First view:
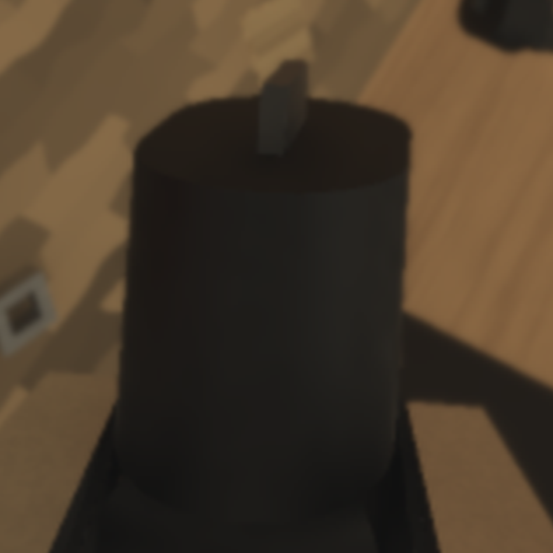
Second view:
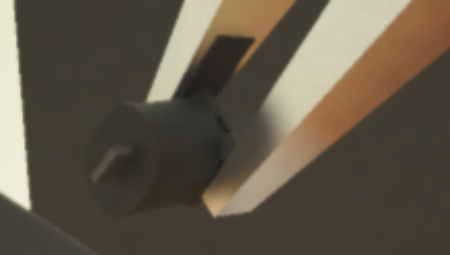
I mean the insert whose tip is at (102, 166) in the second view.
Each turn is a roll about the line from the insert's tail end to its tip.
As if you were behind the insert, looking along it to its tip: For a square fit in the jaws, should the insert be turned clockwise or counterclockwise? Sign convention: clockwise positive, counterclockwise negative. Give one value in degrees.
7

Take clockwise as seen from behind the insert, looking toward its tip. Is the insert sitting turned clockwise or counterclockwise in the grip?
Counterclockwise

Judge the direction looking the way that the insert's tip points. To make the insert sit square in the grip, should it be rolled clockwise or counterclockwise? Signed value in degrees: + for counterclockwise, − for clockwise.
-7
